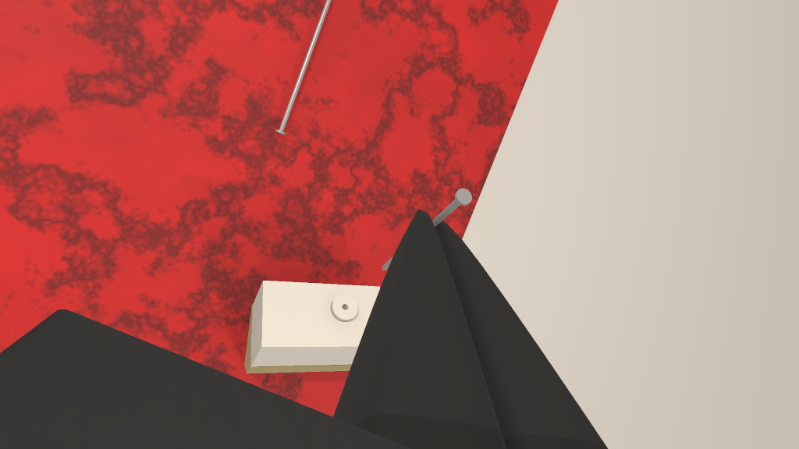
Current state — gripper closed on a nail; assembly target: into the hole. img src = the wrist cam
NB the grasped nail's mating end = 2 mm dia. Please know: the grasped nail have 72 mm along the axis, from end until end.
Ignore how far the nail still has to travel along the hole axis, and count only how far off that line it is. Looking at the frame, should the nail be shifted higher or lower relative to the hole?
Lower
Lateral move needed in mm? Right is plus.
-2.9 mm
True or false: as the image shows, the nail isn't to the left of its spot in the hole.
True
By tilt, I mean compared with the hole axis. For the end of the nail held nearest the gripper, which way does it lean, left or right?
left
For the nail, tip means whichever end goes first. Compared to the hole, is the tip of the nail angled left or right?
Right.
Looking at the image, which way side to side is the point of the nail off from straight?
Right
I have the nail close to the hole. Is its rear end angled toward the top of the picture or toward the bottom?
Bottom
